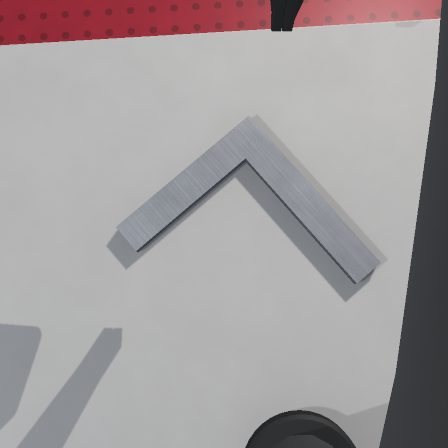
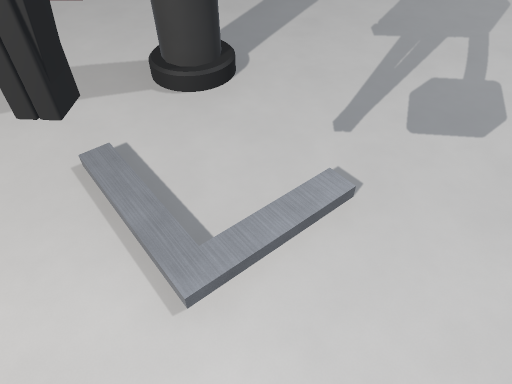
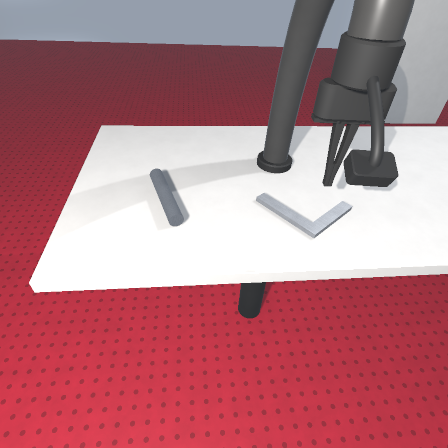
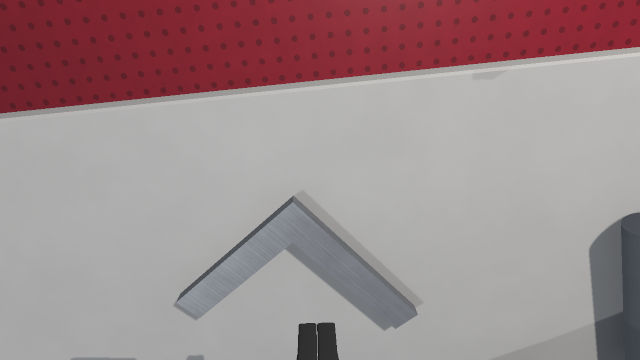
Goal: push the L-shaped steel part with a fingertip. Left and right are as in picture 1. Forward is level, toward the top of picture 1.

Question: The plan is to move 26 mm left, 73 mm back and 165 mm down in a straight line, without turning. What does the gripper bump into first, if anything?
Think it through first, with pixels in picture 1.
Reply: Path of the gripper's tip: (281, 21) to (235, 194)
Height above the table: 139 mm to -26 mm
After 142 mm, a finger hits the L-shaped steel part at (244, 158).
Answer: The L-shaped steel part
